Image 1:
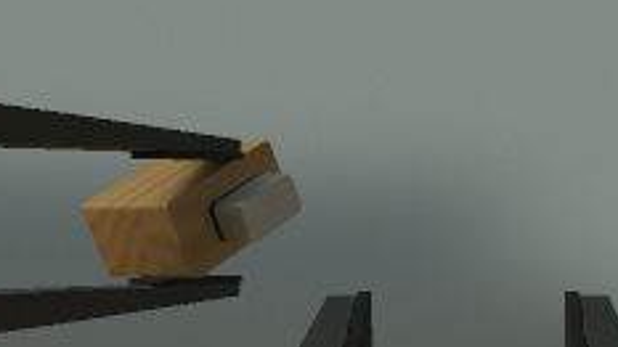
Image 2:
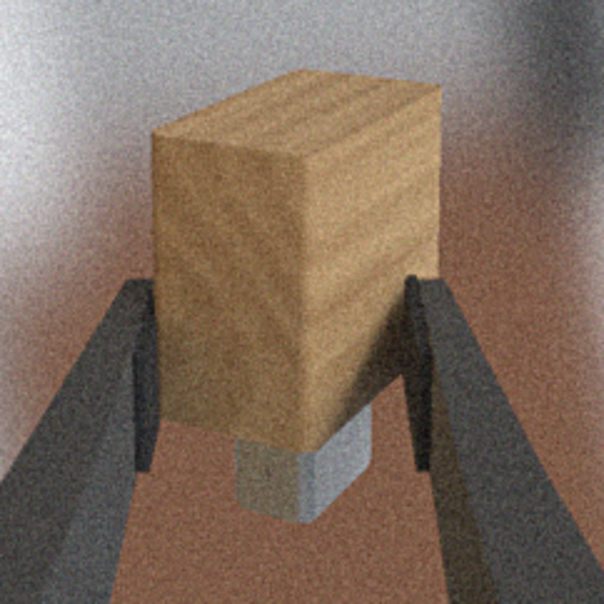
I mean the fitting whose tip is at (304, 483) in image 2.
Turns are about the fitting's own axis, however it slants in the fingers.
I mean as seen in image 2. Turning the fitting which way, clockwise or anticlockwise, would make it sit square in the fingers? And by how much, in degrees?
27° anticlockwise
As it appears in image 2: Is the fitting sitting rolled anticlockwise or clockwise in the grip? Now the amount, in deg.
27° clockwise
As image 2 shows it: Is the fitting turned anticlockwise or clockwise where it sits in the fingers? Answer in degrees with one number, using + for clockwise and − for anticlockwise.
27
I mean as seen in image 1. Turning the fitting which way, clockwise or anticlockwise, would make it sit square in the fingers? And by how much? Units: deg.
27° clockwise
